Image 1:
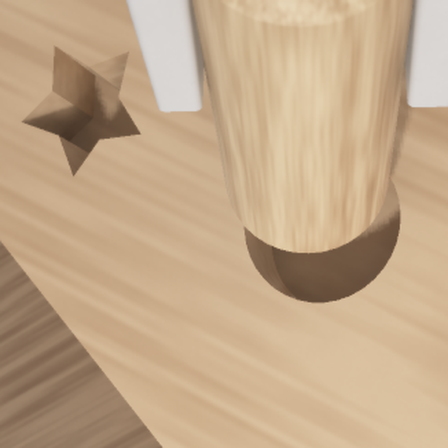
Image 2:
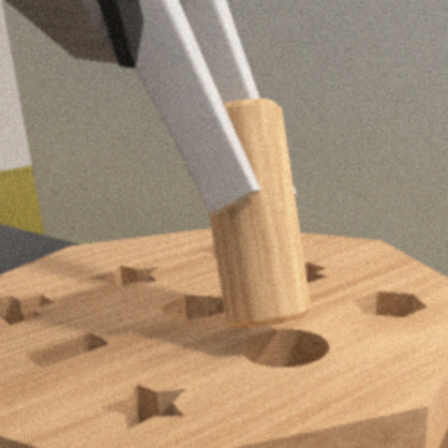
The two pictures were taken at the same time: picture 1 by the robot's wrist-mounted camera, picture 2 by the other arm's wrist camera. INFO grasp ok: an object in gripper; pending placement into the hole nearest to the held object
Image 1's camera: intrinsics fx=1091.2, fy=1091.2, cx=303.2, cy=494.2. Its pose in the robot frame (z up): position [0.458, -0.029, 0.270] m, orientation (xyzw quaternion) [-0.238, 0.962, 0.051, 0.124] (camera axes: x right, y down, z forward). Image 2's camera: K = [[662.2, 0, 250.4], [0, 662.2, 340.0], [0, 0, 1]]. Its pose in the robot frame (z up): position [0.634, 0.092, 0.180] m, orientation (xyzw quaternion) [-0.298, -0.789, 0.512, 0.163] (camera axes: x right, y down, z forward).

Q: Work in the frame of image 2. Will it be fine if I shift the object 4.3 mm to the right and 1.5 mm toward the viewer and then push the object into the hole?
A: No. Swing the object's back end 7° to the right and 18° toward the viewer, pivoting on its tip. Then make that move, and push it straight in.
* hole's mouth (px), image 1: (320,221)
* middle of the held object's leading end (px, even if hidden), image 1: (307,182)
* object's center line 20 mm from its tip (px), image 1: (305,115)
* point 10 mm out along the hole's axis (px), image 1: (304,208)
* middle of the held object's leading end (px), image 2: (269,321)
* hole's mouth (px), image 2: (284,347)
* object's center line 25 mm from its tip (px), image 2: (256,237)
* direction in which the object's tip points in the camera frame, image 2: [0.15, 0.98, 0.12]
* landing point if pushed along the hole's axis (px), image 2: (270,345)
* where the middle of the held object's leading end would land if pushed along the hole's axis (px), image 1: (319,193)
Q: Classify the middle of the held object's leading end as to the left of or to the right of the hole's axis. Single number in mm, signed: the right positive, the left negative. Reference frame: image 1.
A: -0.2
